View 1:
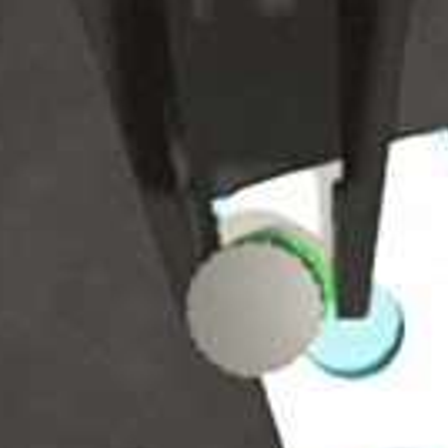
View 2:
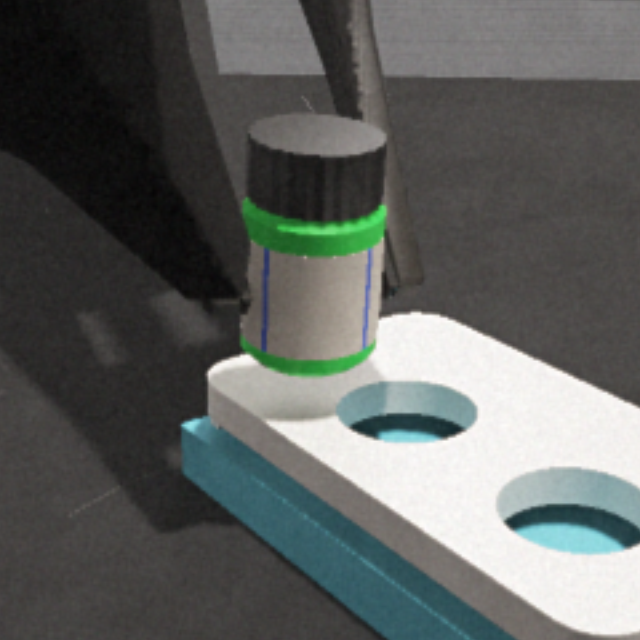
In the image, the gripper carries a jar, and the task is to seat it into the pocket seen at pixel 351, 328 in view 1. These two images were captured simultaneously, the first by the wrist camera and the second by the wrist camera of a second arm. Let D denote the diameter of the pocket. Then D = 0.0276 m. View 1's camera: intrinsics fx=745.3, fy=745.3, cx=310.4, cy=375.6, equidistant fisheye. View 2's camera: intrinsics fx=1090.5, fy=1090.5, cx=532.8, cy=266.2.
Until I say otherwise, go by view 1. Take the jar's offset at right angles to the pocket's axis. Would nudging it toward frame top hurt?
Yes

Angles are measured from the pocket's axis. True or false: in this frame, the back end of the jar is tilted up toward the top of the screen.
False

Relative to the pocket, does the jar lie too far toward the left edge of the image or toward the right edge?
It lies too far toward the left edge.

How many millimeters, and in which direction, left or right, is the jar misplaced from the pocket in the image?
16 mm, left
